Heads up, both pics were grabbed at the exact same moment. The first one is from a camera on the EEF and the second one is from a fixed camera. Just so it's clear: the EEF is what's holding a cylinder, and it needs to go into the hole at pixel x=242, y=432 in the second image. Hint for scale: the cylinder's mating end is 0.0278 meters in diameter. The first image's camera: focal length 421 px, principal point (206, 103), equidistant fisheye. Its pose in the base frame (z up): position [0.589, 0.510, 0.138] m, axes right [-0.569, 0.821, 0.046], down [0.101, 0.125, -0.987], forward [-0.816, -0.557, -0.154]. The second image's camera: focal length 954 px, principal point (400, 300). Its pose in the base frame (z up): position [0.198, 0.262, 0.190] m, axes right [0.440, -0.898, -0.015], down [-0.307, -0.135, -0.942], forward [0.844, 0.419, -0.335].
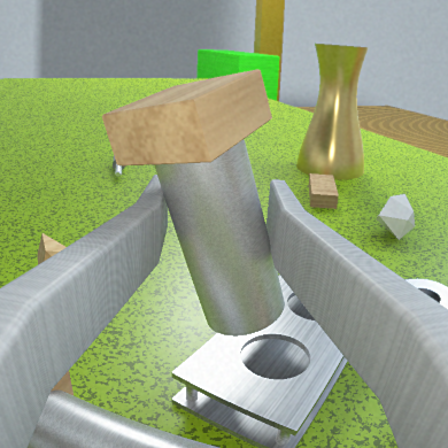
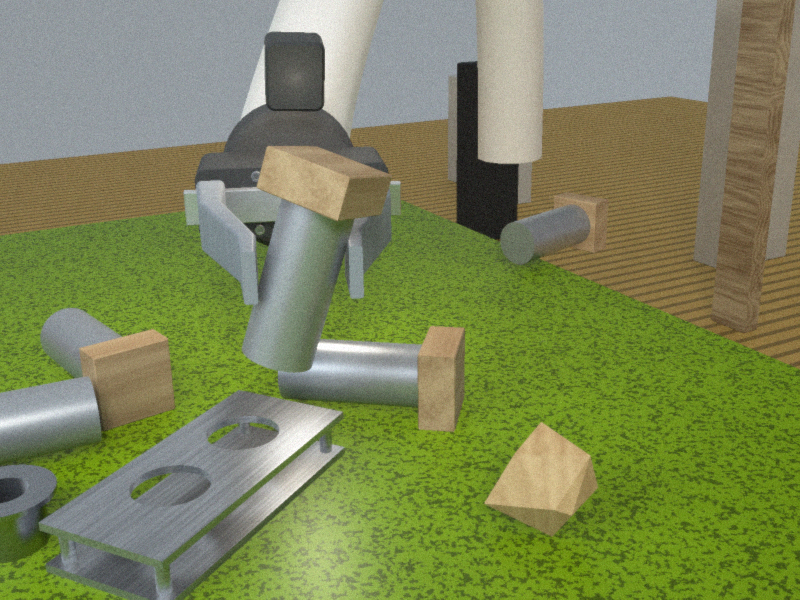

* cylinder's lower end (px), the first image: (245, 309)
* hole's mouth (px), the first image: (275, 355)
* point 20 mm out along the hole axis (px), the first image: (282, 317)
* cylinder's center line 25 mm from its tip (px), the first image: (227, 251)
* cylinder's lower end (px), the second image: (277, 356)
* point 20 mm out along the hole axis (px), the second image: (239, 385)
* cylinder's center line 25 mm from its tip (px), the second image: (293, 296)
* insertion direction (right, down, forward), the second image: [0.02, 0.94, 0.33]
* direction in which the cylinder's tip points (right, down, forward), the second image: [-0.29, 0.92, 0.28]
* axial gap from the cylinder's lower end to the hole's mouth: 28.1 mm
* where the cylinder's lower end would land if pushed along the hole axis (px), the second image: (281, 422)
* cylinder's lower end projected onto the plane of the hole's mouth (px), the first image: (238, 365)
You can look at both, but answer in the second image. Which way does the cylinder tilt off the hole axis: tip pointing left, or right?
left
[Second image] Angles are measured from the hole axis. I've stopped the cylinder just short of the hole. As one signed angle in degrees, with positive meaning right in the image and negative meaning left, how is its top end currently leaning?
18°
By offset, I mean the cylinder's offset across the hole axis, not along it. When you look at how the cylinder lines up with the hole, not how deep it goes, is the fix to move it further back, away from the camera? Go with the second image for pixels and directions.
No
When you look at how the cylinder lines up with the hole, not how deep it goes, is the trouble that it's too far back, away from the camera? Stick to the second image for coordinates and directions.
Yes
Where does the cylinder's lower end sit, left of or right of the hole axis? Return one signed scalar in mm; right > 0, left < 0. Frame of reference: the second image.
15.1
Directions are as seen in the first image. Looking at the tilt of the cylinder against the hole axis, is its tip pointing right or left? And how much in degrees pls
17° right
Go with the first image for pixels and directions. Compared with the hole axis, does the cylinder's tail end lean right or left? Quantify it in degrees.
17° left
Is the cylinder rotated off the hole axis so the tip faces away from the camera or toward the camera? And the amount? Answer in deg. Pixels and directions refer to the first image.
4° away
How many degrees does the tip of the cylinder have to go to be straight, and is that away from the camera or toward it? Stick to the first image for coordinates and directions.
4°, toward the camera
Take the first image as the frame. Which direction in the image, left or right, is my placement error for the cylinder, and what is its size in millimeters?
Left, 13.6 mm
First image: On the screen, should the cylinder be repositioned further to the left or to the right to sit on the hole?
It should be repositioned further to the right.
